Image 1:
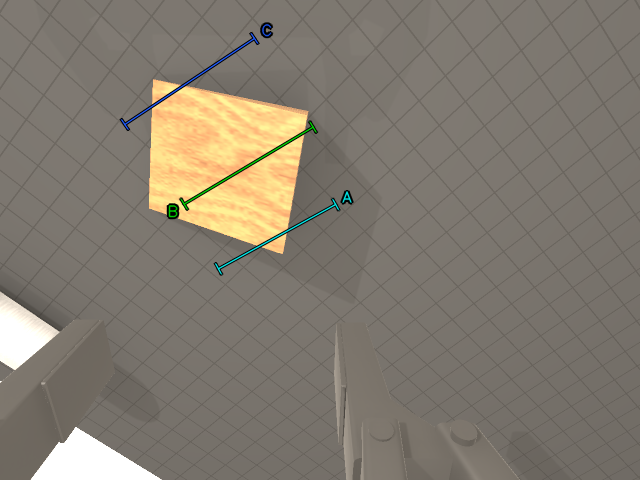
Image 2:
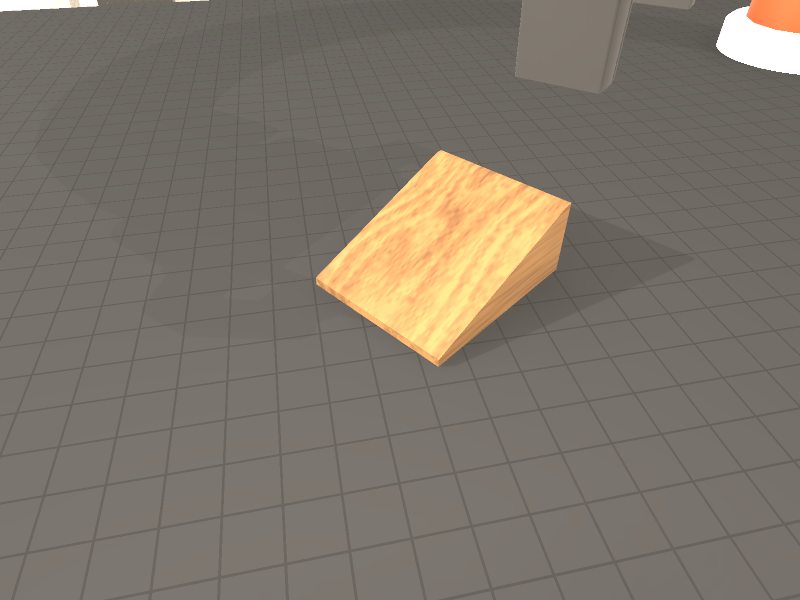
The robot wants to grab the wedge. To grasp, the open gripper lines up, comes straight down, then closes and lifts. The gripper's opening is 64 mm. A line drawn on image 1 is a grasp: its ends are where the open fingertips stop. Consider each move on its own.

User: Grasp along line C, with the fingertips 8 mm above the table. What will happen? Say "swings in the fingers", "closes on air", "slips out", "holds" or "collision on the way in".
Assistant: slips out

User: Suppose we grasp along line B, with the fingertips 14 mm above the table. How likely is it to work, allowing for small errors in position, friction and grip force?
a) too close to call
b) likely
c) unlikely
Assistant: c
